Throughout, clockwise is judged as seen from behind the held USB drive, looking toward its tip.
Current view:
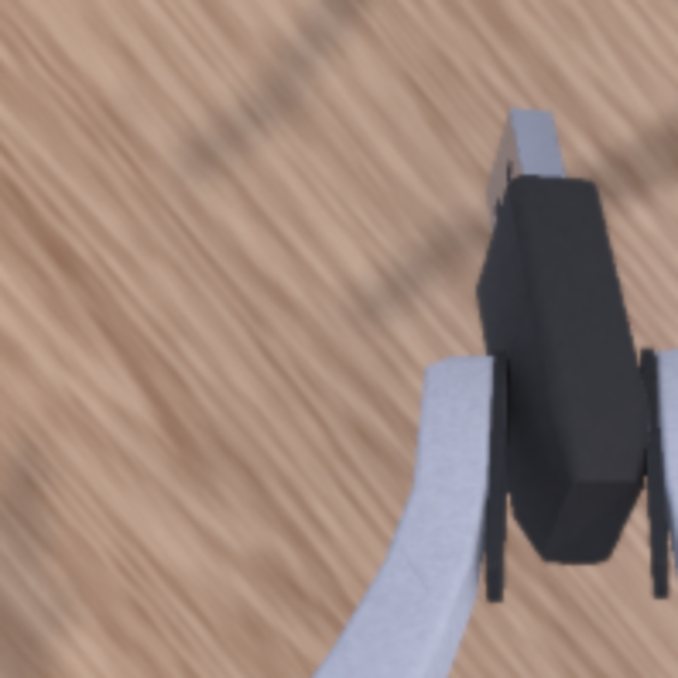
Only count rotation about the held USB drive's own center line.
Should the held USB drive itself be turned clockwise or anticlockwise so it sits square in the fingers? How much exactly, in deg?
16.3° anticlockwise
